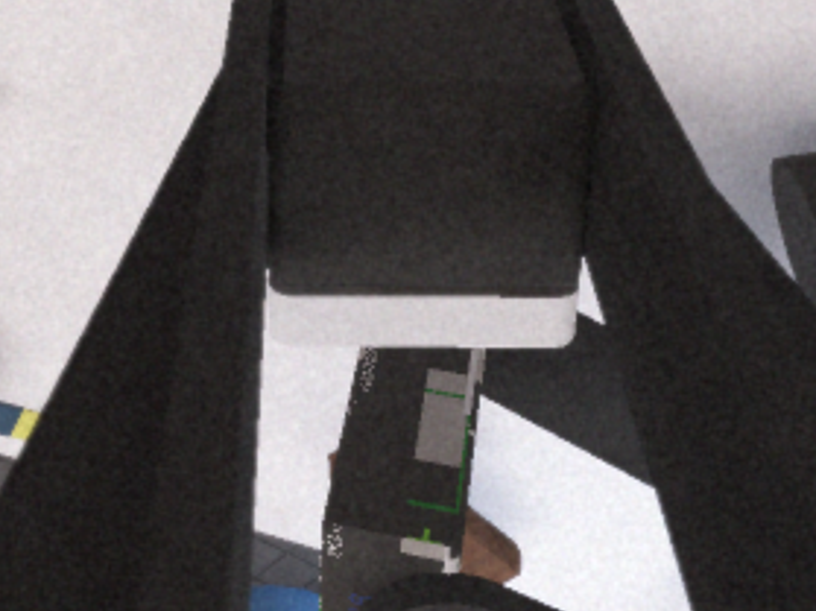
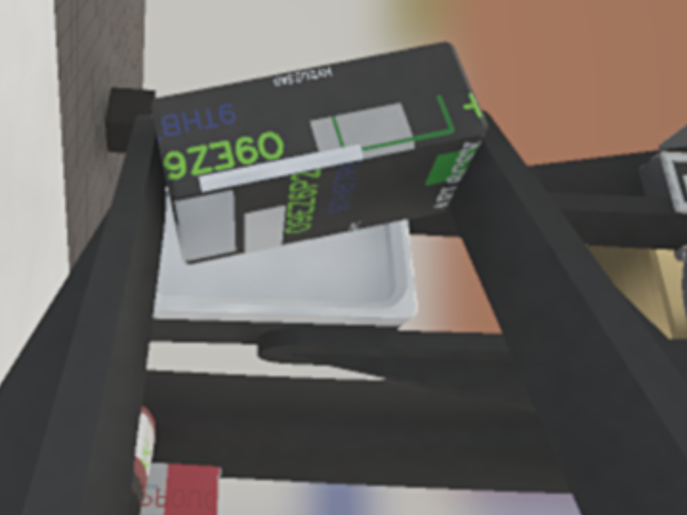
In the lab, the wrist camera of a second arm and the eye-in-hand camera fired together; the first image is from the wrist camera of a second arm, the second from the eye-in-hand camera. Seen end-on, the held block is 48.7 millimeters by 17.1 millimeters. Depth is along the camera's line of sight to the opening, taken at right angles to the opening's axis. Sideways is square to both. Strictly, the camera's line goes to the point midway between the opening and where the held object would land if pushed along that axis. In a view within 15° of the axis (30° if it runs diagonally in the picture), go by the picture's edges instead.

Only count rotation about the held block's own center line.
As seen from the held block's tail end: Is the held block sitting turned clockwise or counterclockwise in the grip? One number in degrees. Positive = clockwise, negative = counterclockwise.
-12
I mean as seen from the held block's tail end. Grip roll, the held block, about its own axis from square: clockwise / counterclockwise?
counterclockwise
